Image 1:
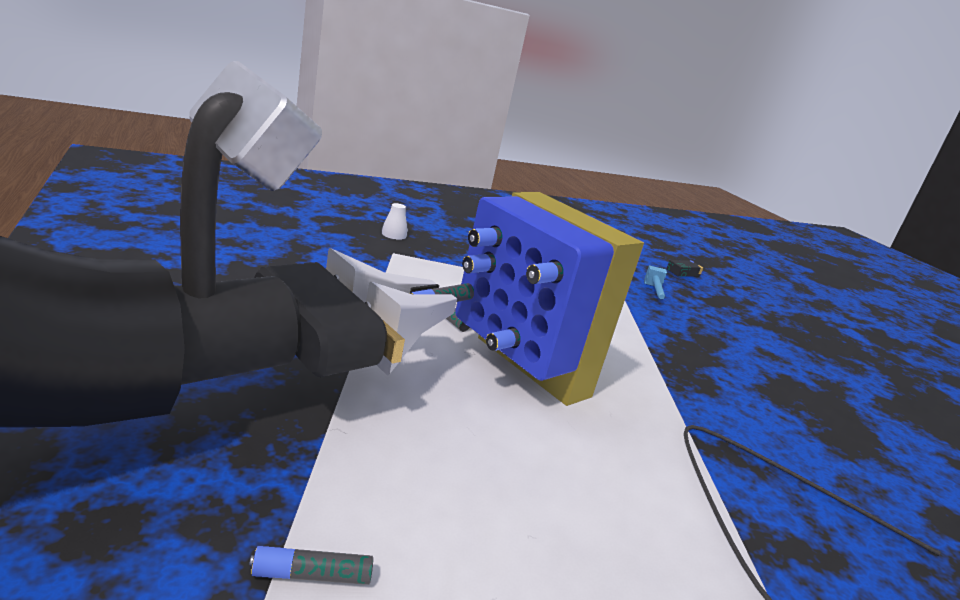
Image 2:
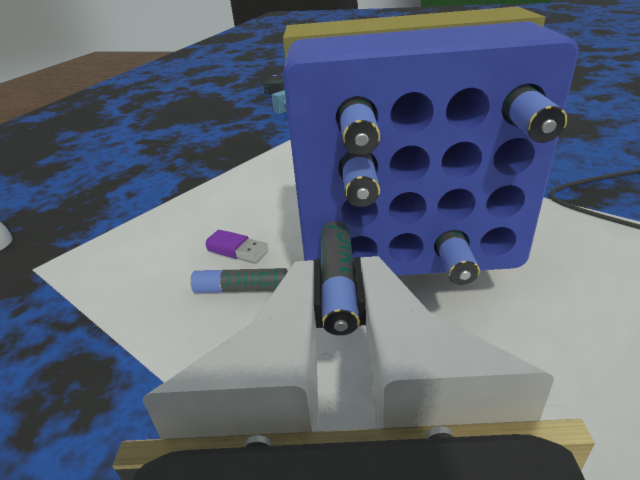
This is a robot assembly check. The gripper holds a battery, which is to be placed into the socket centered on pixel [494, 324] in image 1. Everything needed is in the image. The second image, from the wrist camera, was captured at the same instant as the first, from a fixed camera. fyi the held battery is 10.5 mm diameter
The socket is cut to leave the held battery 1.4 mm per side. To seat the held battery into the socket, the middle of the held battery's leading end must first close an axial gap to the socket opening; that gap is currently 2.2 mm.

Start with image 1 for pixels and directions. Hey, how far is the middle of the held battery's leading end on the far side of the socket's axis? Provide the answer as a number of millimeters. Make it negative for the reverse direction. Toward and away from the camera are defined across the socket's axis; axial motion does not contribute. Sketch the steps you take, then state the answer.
Image 1: tip at (469, 291), socket at (494, 324)
Image 2: tip at (335, 232), socket at (405, 247)
Let g be the gap along the axis, d the offset away from image 1's camera, and s the offset downward in image 1
s ≈ -22.8 mm
In image 1 it looks 11.6 mm out along the axis: 0.75 g + 0.66 d + 0.03 s = 11.6
In image 2 it looks -22.5 mm across the axis (right is positive): -0.95 d + 0.32 s = -22.5
Solving: g = 2.3 mm, d = 16.0 mm
So: 16.0

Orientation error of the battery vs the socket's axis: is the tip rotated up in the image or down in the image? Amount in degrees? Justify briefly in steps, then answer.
Tip at (469, 291)
10 mm back along its center line: (456, 293)
If it were straight, that would be at (457, 293)
The difference has a component of 0.4 px down in the image
At about 1.61 px/mm, that's 0.4 / 1.61 = 0.2 mm
Its tail end leans asin(0.2 / 10) = 1° that way, so its tip points up in the image
So: up, 1°
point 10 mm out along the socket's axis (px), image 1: (482, 326)
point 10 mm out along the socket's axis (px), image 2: (410, 264)
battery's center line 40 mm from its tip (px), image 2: (340, 313)
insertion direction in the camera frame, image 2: [-0.01, -0.57, 0.82]
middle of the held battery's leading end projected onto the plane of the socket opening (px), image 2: (334, 229)
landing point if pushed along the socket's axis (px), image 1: (471, 290)

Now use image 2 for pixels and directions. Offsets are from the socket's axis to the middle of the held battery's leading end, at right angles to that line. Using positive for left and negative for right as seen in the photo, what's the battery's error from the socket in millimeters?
+24.3 mm

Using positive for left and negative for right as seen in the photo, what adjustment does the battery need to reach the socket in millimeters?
-24.3 mm
